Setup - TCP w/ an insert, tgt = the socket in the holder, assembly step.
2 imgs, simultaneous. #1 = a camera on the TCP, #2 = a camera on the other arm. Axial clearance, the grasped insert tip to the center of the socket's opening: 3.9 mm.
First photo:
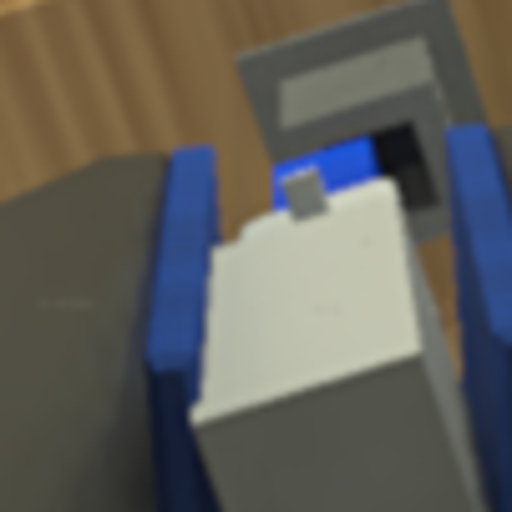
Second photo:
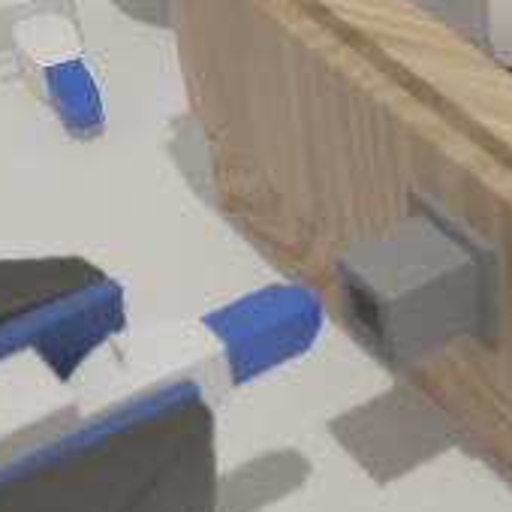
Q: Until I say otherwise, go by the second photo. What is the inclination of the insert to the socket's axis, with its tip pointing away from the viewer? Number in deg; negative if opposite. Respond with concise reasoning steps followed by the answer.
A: If it were straight, the insert would be seen about 70° from end-on
It's seen about 70° from end-on
Its back end leans 70 - 70 = 0°
Answer: 0

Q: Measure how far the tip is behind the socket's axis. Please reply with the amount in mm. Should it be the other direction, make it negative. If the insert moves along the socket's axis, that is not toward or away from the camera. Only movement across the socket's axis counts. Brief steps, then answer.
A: The second photo: tip at (314, 305), socket at (365, 313)
The first photo: tip at (334, 182), socket at (381, 176)
Let g be the gap along the axis, d the offset away from the second photo's camera, and s the offset downward in the second photo
s ≈ -2.7 mm
In the second photo it looks 3.7 mm out along the axis: 0.93 g + 0.37 d = 3.7
In the first photo it looks 0.0 mm out along the axis: 0.3 g + 0.78 d + 0.55 s = 0.0
Solving: g = 3.8 mm, d = 0.4 mm
Answer: 0.4

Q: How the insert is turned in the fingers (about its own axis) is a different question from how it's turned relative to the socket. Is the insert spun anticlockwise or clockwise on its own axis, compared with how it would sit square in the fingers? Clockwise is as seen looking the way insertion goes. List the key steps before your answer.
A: Across its tip, its midline runs from (312, 294) to (315, 315)
Square in the fingers, that would run from (314, 296) to (313, 313)
So it's rolled about 14° anticlockwise
Answer: anticlockwise

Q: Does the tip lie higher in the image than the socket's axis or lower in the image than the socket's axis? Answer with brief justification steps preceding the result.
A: Tip at (314, 305), socket at (365, 313)
Gap along the axis ≈ 3.9 mm
Pushed straight in, it lands at (350, 287)
Its miss has a component of 30.0 px toward the top of the picture
Scale that way ≈ 11.21 px/mm
Offset = 30.0 / 11.21 = 2.7 mm
Answer: higher

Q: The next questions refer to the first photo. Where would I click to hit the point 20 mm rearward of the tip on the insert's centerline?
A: (345, 322)

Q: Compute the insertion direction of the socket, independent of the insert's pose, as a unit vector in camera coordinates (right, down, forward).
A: [-0.02, -0.16, 0.99]

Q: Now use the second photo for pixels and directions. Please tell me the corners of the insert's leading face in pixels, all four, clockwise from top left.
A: (304, 287), (320, 301), (323, 322), (308, 308)

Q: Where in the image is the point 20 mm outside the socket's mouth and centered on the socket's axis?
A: (167, 413)

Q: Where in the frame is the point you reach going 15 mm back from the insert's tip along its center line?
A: (163, 379)

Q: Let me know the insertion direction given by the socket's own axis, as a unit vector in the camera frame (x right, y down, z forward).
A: [0.76, -0.44, 0.48]

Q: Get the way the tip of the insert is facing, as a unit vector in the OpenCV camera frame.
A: [0.76, -0.44, 0.48]

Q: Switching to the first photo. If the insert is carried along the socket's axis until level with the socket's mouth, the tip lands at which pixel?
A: (332, 159)

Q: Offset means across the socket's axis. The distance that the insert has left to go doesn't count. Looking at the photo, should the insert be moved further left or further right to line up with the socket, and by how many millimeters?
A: Further right, 2.4 mm

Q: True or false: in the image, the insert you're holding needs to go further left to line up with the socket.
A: False
